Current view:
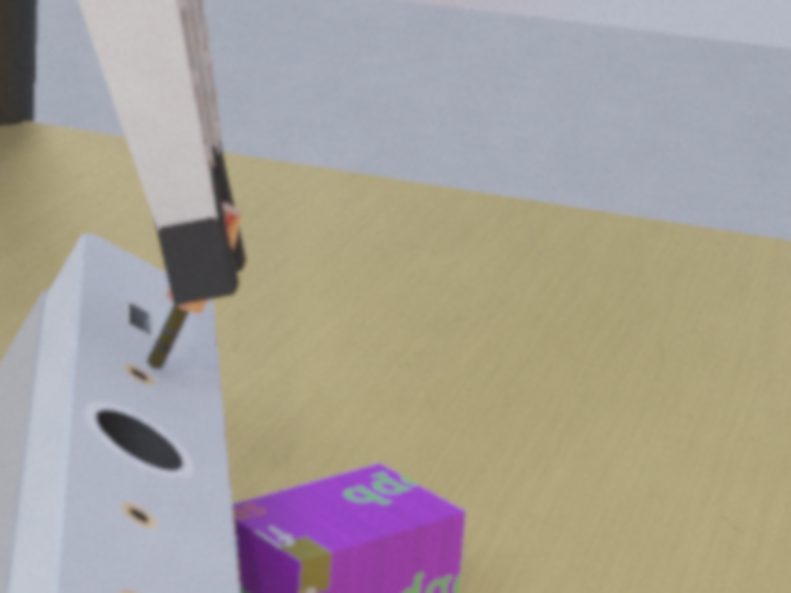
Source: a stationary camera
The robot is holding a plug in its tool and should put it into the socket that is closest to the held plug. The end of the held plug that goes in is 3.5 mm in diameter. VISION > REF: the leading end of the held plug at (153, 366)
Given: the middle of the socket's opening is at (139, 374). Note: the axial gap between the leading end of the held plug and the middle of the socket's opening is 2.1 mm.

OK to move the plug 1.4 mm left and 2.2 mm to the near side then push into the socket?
No. Swing the plug's back end 5° right, pivoting on its leading end. Then make that move, and guide it straight in.
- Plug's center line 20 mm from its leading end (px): (197, 275)
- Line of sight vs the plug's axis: 71°
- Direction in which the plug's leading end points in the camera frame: [-0.41, 0.88, 0.23]
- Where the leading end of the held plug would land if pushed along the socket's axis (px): (147, 375)
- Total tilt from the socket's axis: 5°
